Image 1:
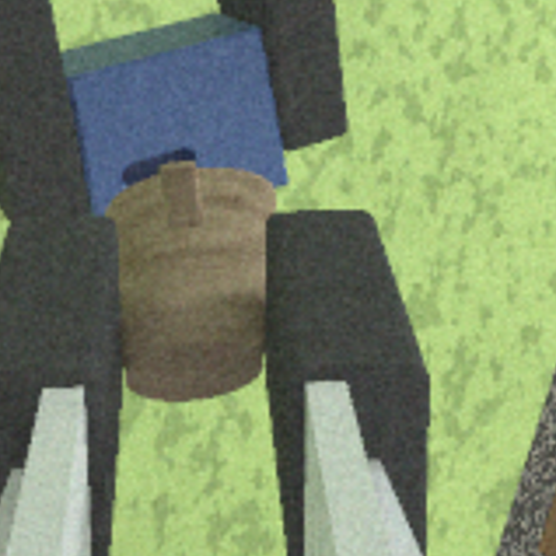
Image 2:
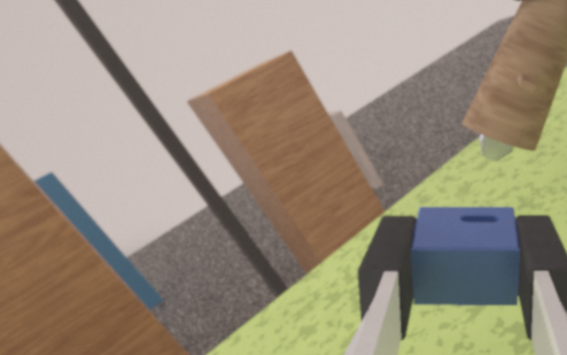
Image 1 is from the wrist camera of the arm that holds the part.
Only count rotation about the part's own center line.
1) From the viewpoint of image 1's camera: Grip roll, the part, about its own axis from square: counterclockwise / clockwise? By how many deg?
counterclockwise, 7 degrees
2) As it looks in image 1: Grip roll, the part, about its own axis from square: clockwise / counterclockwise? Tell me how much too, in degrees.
counterclockwise, 7 degrees
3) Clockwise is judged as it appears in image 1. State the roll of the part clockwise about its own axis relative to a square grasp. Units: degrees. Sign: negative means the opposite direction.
-7
